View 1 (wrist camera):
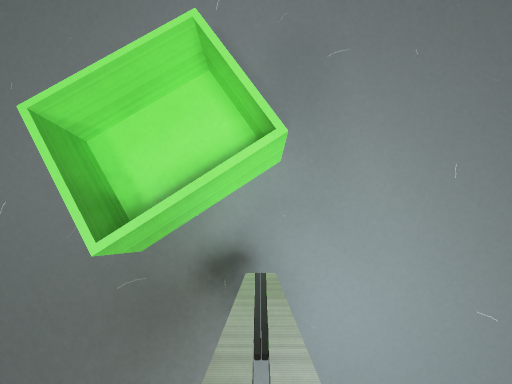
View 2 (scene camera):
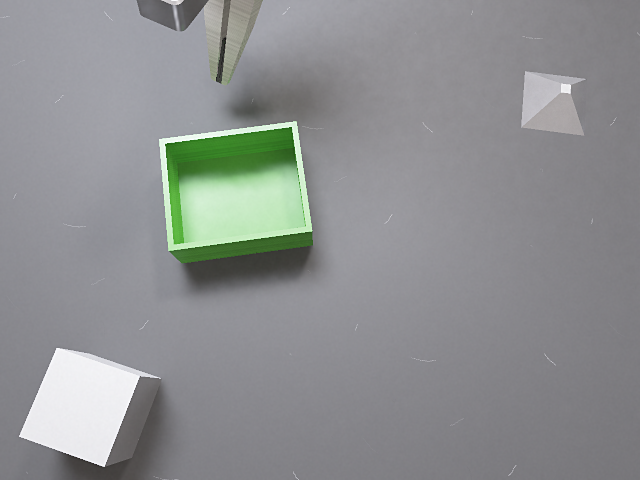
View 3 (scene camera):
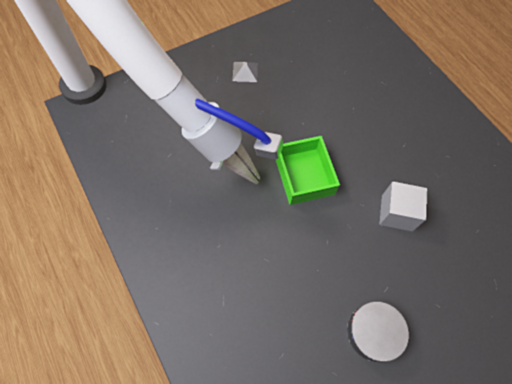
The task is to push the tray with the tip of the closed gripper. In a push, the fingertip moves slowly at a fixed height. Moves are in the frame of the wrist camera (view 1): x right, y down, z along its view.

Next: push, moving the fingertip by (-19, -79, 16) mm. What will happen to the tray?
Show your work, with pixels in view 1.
The push goes from (260, 275) to (225, 118).
In view 1, it goes mostly up.
The center of mass is at (170, 141). Projected to the push's height, it's at (161, 131).
The push's line passes right of the center of mass.
Pushing up, right of the center of mass, turns it counterclockwise.
Answer: It slides, and turns counterclockwise by about 25° (seen from above).

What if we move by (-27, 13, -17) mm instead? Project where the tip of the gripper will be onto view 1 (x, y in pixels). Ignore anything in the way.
(192, 323)
